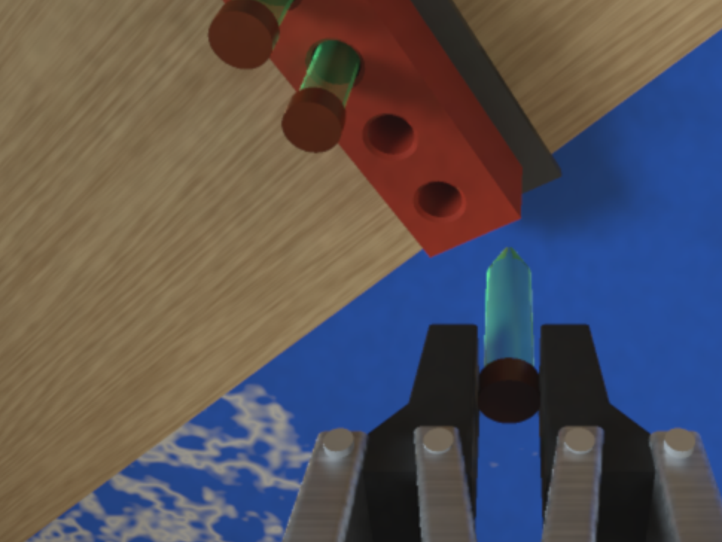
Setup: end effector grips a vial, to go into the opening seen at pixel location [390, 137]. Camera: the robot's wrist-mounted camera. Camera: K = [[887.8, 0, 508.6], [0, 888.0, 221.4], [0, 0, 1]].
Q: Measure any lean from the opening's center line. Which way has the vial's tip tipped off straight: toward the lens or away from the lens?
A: Away from the lens, by 3°.

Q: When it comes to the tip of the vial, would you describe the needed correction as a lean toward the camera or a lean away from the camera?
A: Toward

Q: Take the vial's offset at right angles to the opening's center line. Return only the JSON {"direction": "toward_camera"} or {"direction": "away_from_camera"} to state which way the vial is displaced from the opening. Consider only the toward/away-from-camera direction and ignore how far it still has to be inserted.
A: {"direction": "away_from_camera"}

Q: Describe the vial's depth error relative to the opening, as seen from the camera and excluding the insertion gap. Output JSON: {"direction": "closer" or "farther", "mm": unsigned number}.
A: {"direction": "farther", "mm": 13.8}

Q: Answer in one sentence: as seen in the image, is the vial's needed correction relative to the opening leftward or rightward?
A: Its needed correction is leftward.
